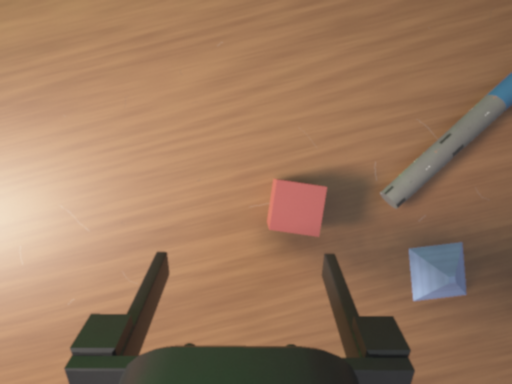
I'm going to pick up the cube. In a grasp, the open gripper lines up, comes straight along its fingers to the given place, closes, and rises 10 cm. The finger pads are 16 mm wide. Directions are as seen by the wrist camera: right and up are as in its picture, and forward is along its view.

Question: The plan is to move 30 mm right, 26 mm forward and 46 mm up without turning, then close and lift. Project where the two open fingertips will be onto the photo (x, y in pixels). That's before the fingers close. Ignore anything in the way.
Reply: (225, 183) and (359, 185)

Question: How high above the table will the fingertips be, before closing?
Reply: 24 mm

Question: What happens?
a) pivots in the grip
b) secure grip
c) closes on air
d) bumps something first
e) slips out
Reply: b

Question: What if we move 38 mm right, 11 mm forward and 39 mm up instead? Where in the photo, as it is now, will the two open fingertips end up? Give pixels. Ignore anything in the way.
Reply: (235, 195) and (380, 196)

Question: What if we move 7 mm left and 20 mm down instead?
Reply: (156, 296) and (309, 298)

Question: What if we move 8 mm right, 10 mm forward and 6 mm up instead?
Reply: (186, 249) and (331, 250)

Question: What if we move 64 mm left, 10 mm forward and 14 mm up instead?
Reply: (68, 235) and (214, 237)

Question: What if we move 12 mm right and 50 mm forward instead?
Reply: (203, 247) and (324, 248)

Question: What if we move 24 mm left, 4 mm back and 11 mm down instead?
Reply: (124, 283) and (281, 285)

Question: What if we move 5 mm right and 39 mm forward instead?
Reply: (190, 250) and (317, 251)
